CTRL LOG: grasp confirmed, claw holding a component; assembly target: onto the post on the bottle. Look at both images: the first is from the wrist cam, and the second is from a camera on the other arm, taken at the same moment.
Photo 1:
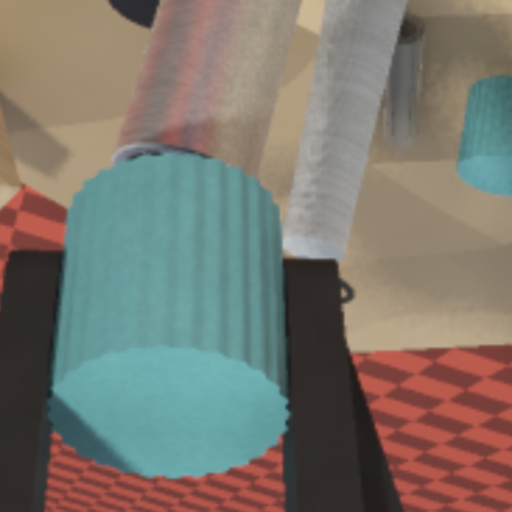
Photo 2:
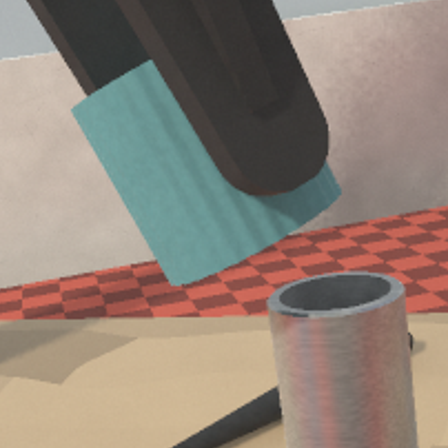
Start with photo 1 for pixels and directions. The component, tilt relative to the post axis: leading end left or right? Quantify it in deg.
11 degrees left

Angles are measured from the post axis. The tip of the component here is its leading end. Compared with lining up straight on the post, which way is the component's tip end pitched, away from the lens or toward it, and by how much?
Away from the lens, 19°

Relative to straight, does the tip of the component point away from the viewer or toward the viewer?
away

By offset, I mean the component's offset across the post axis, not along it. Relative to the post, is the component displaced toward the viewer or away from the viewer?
Toward the viewer
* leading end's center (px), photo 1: [174, 223]
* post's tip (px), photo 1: [181, 180]
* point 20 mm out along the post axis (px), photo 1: [130, 363]
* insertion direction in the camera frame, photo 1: [0.24, -0.81, 0.53]
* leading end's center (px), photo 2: [255, 236]
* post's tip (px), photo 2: [335, 291]
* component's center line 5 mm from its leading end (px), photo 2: [233, 196]
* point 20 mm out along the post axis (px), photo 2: [314, 112]
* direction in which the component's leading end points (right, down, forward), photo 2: [0.47, 0.85, 0.22]
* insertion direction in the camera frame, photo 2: [0.12, 0.94, 0.32]
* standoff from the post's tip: 8.0 mm
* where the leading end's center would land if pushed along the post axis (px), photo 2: [265, 306]
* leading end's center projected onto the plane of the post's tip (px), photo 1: [194, 151]
